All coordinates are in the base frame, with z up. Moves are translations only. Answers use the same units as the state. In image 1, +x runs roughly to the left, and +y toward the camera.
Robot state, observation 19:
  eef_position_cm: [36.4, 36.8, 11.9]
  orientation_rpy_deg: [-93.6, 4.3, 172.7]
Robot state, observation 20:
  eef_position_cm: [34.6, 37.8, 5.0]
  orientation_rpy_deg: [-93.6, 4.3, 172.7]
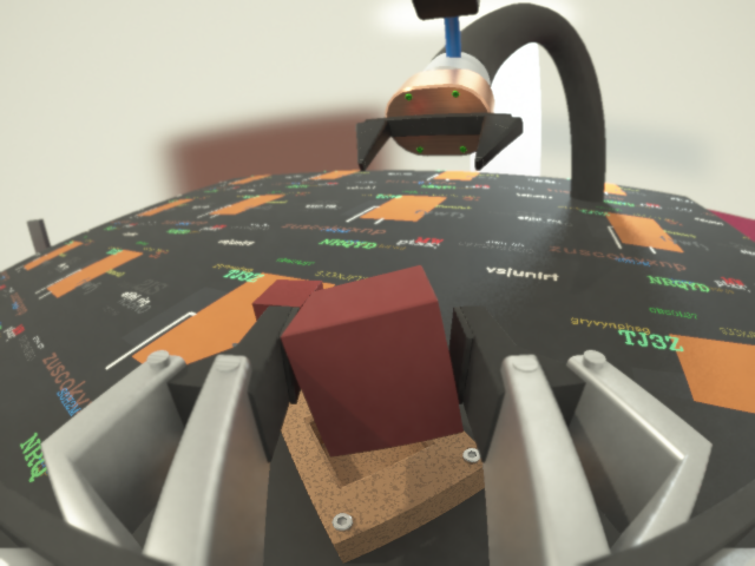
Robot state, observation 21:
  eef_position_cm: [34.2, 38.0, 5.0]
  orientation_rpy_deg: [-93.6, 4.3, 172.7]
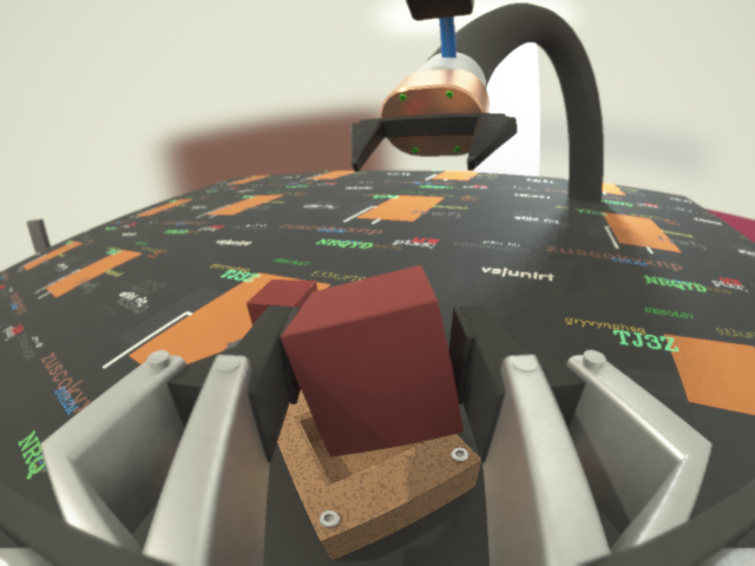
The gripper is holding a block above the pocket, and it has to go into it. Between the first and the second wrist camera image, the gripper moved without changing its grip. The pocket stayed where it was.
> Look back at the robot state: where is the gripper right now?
[34.2, 38.0, 5.0]

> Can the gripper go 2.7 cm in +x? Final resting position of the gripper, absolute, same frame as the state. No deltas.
[36.9, 38.0, 5.0]

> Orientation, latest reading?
[-93.6, 4.3, 172.7]
